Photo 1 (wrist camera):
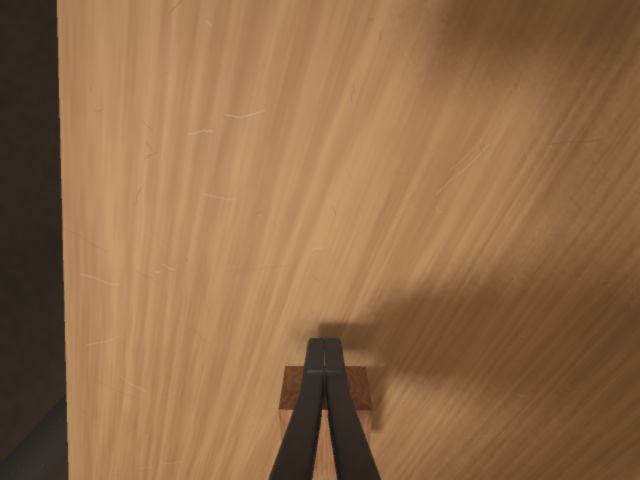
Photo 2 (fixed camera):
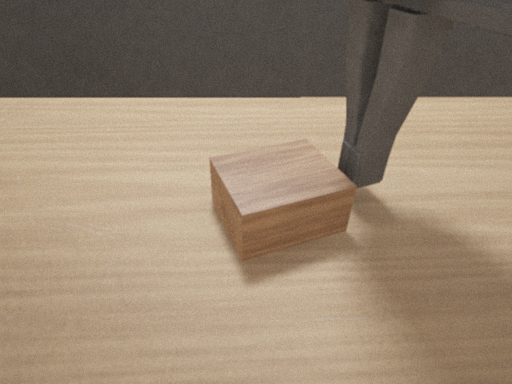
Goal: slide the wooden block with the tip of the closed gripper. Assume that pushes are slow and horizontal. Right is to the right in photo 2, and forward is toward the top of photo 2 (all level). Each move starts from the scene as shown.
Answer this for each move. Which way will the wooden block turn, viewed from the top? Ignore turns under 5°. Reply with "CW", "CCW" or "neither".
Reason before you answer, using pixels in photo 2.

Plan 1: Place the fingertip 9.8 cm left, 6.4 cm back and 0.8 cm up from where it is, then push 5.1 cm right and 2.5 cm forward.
Center of mass: (277, 194)
Path: (149, 250) to (278, 209)
Looking along the push, its line passes 1.7 cm right of the center of mass.
Pushing on the right turns it counterclockwise.
Answer: CCW

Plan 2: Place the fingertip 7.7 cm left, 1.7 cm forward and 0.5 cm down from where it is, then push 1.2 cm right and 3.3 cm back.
Center of mass: (277, 194)
Path: (220, 165) to (239, 200)
Looking along the push, its line passes 1.7 cm right of the center of mass.
Pushing on the right turns it counterclockwise.
Answer: CCW
